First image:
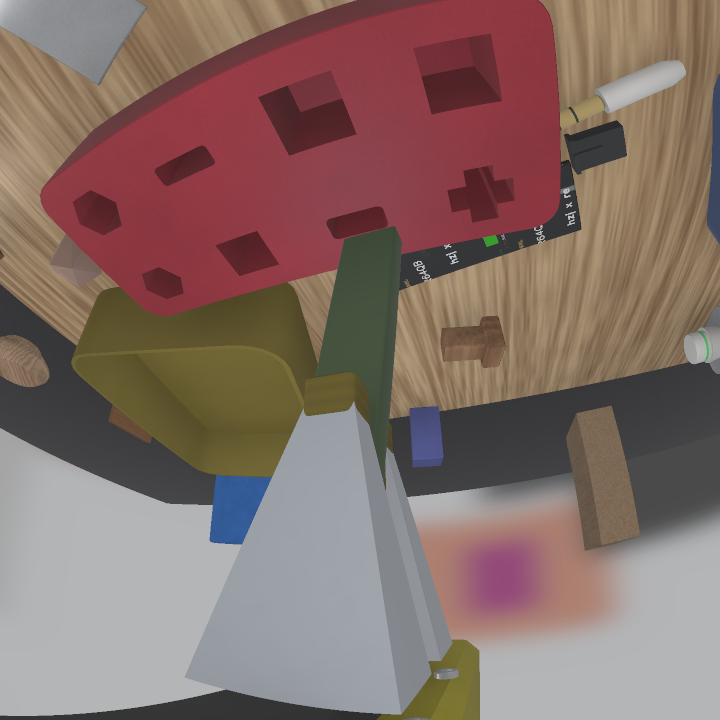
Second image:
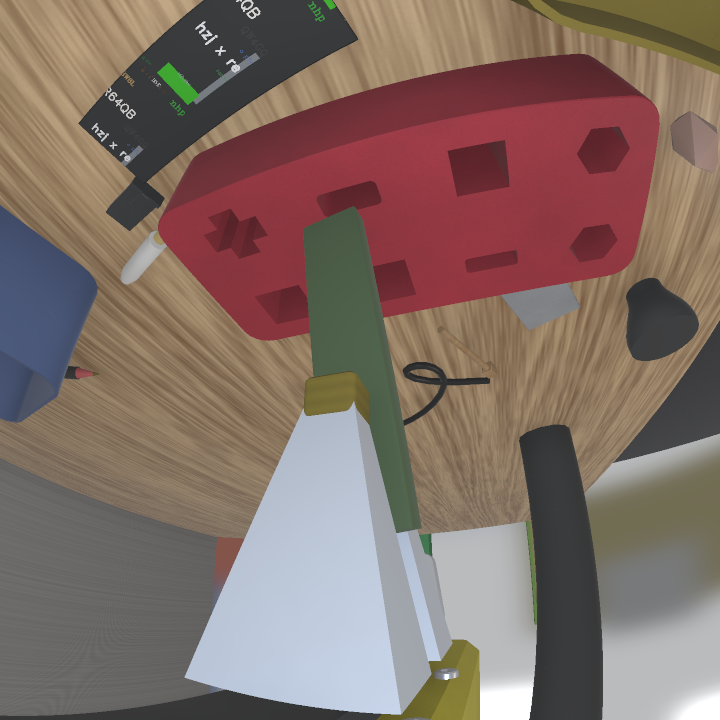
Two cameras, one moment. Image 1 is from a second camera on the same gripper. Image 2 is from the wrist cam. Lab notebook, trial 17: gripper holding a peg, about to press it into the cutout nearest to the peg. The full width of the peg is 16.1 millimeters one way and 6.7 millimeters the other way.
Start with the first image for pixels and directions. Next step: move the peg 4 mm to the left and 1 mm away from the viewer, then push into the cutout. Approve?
No. Swing the peg's tail end 7° to the right and 2° away from the viewer, pivoting on its leading end. Roll it 6° clockwise, as seen from its tail end. Then make that move, and guide it straight in.
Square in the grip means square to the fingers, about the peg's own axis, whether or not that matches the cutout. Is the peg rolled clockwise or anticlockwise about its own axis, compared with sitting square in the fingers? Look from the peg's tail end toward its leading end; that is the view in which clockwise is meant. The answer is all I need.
Anticlockwise
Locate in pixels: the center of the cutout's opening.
(357, 223)
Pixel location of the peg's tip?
(372, 241)
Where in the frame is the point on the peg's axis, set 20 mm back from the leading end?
(365, 290)
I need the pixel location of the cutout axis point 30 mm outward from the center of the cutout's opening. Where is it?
(358, 295)
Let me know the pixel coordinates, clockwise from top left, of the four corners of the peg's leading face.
(342, 239), (394, 225), (402, 243), (352, 255)
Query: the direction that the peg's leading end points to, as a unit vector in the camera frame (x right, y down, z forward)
[0.12, -0.81, 0.57]
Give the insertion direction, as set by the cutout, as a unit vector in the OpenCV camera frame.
[0.00, -0.84, 0.54]
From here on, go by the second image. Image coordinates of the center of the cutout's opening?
(349, 199)
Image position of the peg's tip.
(333, 224)
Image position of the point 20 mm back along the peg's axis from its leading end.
(340, 277)
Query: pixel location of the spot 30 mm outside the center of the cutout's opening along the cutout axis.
(348, 271)
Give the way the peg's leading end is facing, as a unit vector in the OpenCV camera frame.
[-0.12, -0.85, 0.51]
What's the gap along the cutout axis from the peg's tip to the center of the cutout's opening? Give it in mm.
10 mm
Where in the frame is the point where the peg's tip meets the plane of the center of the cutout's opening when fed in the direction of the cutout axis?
(334, 203)
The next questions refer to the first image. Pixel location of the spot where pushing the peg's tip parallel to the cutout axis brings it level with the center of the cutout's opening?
(371, 219)
